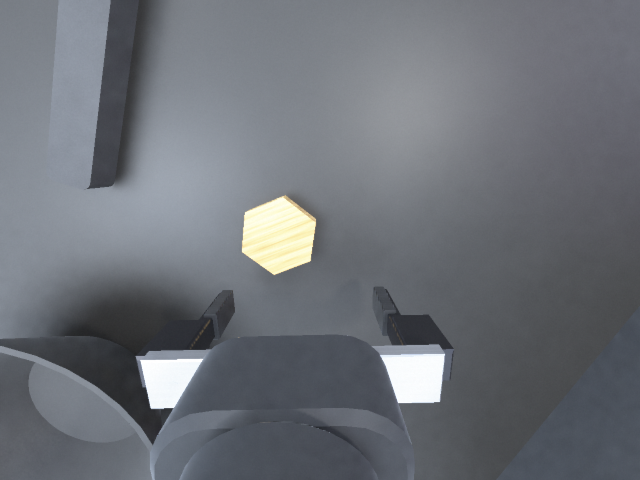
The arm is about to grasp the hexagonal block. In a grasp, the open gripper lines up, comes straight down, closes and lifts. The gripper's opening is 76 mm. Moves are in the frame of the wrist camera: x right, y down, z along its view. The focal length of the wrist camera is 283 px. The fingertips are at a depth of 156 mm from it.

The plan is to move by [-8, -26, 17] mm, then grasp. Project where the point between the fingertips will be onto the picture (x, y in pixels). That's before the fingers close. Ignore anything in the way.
[292, 251]

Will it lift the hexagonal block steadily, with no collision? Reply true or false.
true

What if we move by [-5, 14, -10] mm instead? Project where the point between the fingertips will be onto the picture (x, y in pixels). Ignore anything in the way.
[293, 330]

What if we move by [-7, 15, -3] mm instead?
[290, 327]

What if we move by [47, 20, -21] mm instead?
[399, 351]

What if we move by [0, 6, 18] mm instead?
[305, 302]

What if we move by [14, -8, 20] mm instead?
[328, 280]

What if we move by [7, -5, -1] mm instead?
[315, 291]
